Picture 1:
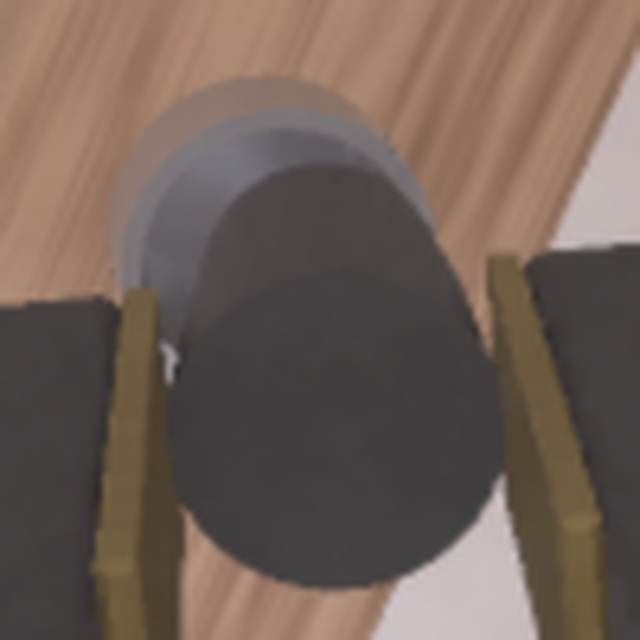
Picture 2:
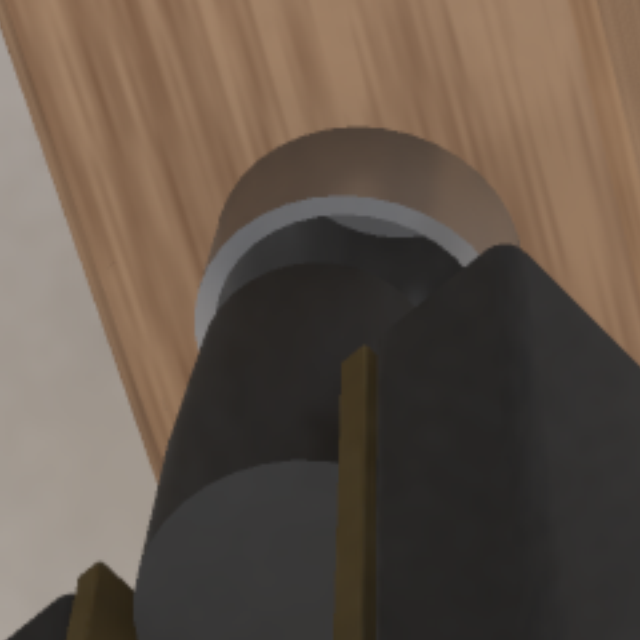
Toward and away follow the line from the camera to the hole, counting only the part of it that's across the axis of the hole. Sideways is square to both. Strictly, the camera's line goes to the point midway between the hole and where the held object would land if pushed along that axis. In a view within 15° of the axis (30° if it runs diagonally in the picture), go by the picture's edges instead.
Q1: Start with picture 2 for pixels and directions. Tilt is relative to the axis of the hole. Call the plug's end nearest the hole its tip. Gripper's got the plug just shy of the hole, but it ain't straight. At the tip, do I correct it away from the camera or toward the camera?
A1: Toward
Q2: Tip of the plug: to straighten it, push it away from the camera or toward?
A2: Toward
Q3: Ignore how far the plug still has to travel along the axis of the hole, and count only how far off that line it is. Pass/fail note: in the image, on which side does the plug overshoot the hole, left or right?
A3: Left
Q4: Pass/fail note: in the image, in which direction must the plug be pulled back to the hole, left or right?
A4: Right
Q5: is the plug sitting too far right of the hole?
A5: no
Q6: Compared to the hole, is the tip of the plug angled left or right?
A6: Left.
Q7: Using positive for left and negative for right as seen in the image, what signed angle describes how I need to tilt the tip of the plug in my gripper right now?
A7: -4.6°
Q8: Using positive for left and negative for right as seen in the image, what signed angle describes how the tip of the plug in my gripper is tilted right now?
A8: 4.6°
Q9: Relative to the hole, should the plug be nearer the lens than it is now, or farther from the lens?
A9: Nearer
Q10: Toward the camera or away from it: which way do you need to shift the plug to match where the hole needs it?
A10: Toward
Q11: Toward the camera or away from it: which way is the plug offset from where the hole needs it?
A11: Away
